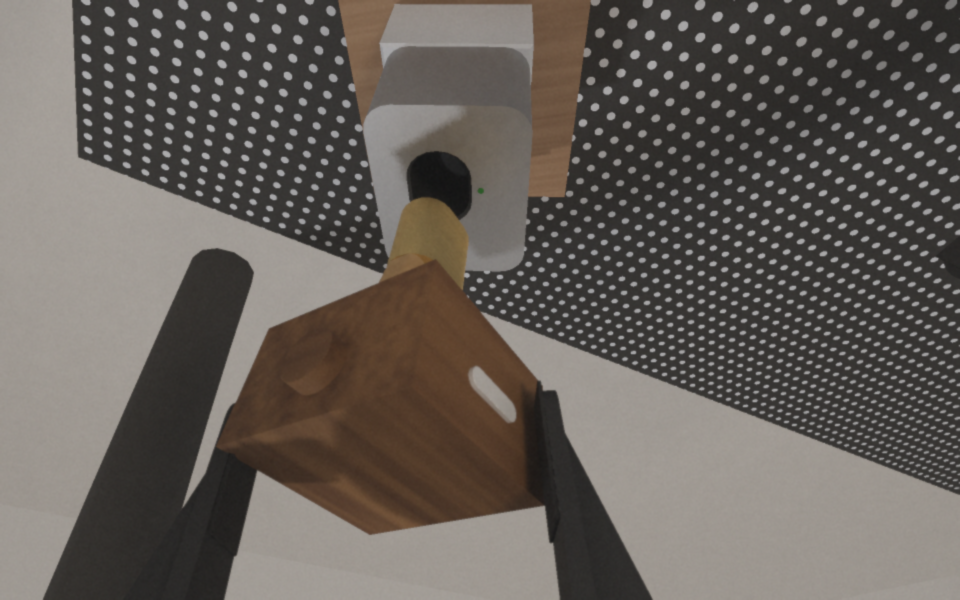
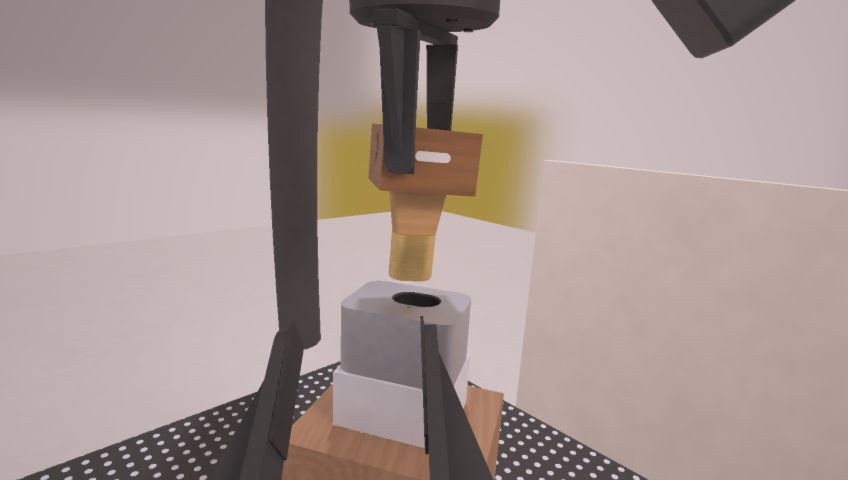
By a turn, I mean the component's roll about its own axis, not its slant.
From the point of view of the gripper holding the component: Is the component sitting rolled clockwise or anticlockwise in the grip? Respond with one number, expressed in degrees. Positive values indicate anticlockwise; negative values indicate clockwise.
+30
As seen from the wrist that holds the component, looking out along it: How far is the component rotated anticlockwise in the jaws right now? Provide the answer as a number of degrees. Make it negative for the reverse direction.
+30
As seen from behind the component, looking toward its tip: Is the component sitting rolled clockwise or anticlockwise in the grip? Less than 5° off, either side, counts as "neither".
anticlockwise
